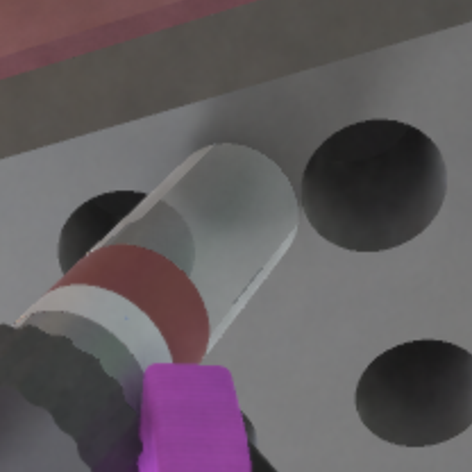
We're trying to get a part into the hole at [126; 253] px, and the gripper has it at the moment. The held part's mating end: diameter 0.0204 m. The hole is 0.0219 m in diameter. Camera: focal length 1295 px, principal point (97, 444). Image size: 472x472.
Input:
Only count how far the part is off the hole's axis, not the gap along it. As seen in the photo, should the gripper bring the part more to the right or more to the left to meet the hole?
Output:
It should bring it more to the left.
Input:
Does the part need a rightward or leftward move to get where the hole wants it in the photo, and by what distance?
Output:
Leftward, 16.5 mm
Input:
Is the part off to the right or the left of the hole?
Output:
It's off to the right.
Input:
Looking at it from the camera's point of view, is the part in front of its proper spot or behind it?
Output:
front
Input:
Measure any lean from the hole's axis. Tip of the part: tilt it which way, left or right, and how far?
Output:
20.9° to the left
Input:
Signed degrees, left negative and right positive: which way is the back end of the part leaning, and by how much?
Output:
-20.9°
